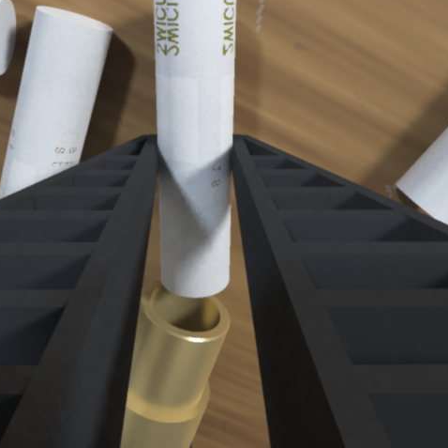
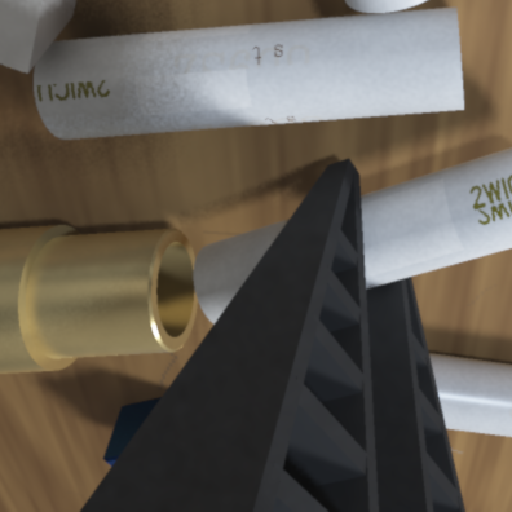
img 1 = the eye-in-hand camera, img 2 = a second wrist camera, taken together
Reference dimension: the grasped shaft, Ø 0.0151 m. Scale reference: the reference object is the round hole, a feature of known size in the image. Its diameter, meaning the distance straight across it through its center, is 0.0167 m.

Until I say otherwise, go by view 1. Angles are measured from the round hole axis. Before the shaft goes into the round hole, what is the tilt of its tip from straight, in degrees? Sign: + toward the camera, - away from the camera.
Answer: -4°
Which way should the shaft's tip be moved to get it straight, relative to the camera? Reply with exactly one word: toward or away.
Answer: toward
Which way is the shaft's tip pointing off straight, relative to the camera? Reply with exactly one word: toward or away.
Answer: away
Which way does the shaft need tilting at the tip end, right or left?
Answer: Left
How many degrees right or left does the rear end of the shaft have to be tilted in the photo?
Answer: 17° right.
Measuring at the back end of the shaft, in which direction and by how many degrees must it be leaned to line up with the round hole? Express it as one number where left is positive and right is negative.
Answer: -17°
